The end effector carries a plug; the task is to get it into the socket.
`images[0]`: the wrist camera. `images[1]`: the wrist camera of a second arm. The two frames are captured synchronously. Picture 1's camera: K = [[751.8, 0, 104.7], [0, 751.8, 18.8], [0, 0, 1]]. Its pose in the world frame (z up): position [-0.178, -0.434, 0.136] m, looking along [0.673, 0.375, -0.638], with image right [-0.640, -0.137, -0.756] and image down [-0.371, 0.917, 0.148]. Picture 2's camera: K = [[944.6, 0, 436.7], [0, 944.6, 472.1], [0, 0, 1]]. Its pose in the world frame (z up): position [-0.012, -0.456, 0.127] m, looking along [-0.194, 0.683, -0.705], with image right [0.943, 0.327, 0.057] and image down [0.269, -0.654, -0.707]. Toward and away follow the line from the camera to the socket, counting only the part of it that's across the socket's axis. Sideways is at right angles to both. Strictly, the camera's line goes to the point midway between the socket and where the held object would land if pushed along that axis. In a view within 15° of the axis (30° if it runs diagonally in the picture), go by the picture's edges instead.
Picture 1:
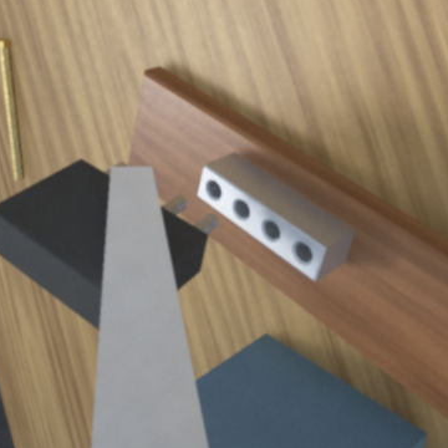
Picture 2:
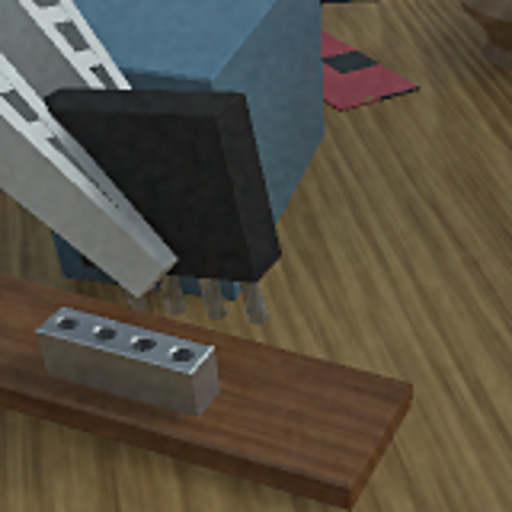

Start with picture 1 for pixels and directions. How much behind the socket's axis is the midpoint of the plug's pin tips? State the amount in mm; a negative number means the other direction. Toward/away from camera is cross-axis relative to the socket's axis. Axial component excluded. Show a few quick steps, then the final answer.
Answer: Picture 1: leading end at (166, 193), socket at (255, 220)
Picture 2: leading end at (197, 313), socket at (124, 337)
Let g be the gap along the axis, d the offset away from picture 1's camera, and s the offset downward in picture 1
s ≈ -12.7 mm
In picture 1 it looks 14.3 mm out along the axis: 0.7 g + 0.71 d + 0.04 s = 14.3
In picture 2 it looks 12.9 mm across the axis (right is positive): 0.98 d - 0.19 s = 12.9
Solving: g = 10.3 mm, d = 10.7 mm
=> 10.7
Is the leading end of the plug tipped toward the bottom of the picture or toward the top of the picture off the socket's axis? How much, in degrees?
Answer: 8° up
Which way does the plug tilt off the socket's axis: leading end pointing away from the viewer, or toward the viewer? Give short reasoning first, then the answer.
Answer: If it were straight, the plug would be seen about 50° from end-on
It's seen about 44° from end-on
Its rear end leans 50 - 44 = 6° toward the viewer, so its leading end points away from the viewer
=> Away
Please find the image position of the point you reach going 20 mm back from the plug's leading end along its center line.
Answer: (107, 232)
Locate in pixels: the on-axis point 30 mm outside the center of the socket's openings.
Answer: (153, 272)
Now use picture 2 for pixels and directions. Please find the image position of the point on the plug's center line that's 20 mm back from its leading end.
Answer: (164, 205)
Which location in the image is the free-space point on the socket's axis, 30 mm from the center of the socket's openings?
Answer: (91, 188)
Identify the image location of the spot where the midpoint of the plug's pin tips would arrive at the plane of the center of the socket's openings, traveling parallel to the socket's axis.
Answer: (204, 359)
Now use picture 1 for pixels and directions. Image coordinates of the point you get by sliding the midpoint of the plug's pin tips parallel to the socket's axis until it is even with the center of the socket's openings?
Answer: (198, 179)
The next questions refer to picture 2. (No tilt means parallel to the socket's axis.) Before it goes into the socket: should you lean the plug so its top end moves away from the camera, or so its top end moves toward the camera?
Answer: toward
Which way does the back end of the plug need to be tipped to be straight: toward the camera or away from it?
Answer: The back end needs to be tipped toward the camera.
